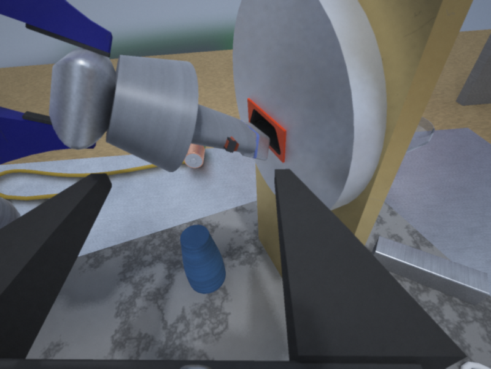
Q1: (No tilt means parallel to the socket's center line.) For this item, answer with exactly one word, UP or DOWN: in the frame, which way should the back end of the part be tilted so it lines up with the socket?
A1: DOWN
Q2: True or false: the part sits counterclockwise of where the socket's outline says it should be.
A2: True.
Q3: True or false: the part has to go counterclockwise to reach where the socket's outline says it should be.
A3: False.
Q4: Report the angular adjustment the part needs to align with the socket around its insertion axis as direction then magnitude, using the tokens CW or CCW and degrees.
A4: CW 7
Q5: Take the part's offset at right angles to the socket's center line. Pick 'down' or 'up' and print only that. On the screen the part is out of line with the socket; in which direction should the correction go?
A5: up
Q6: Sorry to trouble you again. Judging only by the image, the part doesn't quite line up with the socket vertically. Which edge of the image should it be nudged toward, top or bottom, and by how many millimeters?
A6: Top, 4 mm
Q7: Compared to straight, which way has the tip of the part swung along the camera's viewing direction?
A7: Away from the camera
